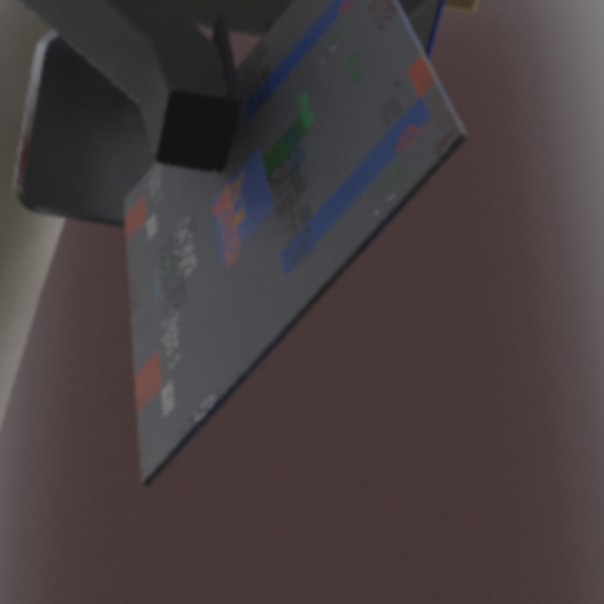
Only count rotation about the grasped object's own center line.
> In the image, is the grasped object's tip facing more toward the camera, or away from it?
Toward

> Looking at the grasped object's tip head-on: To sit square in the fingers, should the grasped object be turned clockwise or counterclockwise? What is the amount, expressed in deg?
28° counterclockwise

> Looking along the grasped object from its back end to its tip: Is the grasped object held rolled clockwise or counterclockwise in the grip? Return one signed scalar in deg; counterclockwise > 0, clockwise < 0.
28

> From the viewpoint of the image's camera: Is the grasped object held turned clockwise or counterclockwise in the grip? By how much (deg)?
28° clockwise

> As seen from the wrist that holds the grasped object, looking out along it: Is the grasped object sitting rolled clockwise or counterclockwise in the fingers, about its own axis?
Counterclockwise
